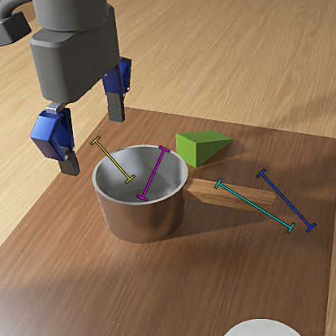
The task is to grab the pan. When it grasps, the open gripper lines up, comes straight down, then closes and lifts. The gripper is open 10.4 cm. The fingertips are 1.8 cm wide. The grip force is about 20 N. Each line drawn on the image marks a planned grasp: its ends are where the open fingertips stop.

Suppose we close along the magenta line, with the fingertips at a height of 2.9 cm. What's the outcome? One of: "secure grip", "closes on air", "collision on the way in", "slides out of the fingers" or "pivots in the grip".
secure grip
